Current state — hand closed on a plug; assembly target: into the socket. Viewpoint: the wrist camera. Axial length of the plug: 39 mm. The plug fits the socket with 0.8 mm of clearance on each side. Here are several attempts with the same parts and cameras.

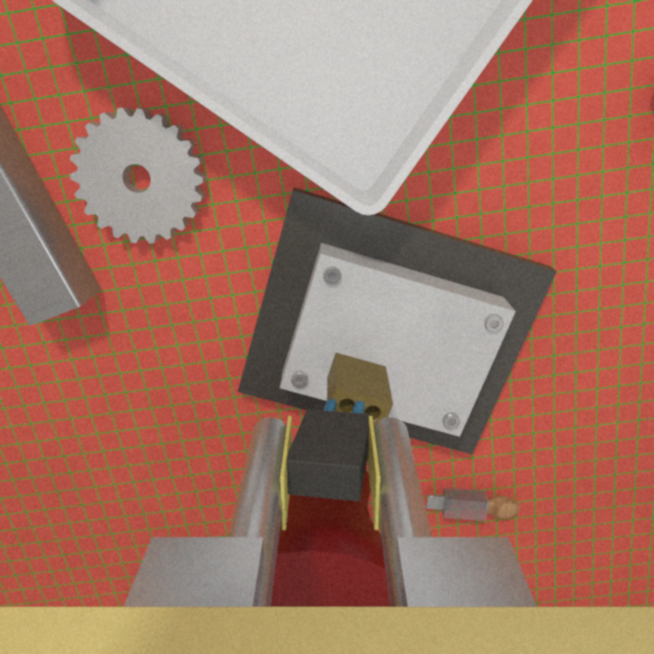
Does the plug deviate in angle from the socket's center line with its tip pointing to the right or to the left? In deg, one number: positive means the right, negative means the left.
+9
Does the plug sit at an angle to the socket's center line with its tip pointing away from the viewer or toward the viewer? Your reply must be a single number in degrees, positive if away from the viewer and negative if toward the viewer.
+3
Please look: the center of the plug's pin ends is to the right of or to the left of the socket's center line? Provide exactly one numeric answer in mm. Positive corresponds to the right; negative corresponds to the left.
-4.0
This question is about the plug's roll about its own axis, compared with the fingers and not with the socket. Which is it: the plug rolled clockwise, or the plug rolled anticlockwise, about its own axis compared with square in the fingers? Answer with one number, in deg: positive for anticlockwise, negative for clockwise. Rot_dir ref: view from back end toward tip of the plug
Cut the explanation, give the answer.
0
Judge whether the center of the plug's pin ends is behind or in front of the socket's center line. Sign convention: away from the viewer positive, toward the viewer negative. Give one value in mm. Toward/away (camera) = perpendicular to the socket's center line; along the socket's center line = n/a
-5.0
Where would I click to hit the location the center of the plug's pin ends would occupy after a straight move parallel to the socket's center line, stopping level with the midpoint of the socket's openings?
x=345, y=395
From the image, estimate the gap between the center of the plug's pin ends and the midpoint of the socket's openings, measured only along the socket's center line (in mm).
5.3

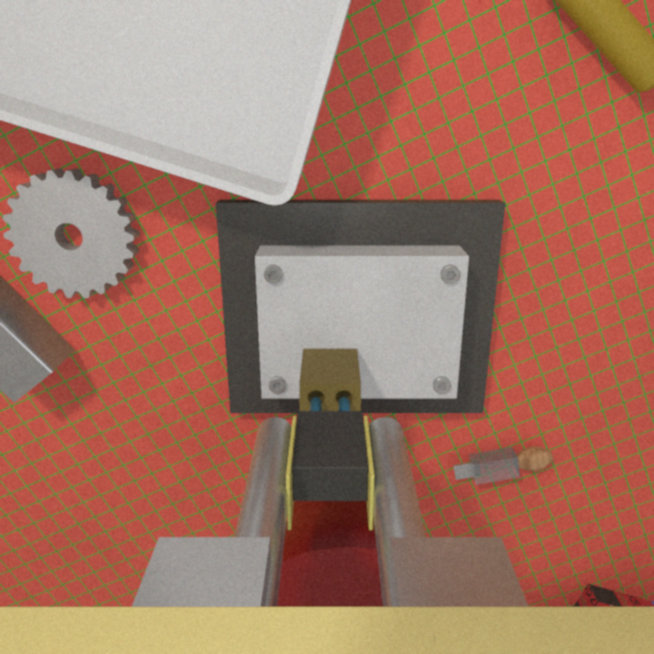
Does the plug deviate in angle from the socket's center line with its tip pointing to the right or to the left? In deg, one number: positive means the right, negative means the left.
0
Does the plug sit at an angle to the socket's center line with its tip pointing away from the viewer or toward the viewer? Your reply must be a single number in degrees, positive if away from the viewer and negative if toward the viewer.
0
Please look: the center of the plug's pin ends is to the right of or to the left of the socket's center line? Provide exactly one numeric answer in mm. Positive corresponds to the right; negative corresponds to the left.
0.0
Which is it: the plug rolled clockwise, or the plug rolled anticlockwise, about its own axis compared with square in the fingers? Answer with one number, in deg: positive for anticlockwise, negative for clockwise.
0
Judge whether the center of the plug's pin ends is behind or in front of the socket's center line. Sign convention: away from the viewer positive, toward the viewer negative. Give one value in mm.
0.0
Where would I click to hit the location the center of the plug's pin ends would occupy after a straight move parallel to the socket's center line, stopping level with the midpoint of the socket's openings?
x=330, y=398
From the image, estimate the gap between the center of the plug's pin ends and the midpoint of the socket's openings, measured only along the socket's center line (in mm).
2.0

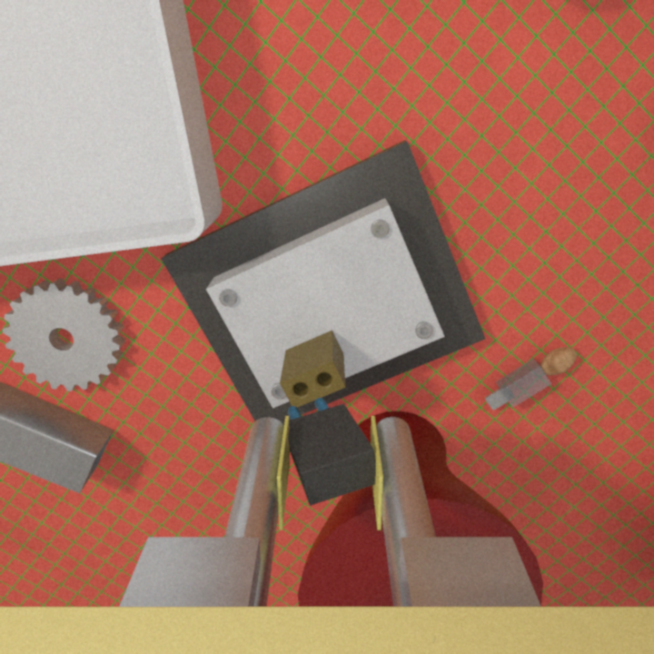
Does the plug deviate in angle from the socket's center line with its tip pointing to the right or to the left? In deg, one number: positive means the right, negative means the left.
-14
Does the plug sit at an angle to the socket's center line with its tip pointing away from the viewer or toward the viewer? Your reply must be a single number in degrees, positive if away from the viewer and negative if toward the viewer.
+5
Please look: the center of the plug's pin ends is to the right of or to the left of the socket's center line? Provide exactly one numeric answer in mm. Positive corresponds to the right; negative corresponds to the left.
-1.3
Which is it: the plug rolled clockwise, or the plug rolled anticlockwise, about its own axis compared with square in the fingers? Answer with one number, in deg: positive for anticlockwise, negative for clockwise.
+12
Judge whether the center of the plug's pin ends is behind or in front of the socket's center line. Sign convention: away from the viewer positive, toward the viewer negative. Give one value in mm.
+0.8
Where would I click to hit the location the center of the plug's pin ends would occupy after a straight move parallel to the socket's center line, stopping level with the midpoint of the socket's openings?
x=308, y=387
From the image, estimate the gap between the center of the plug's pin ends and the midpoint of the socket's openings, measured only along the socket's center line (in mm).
12.6
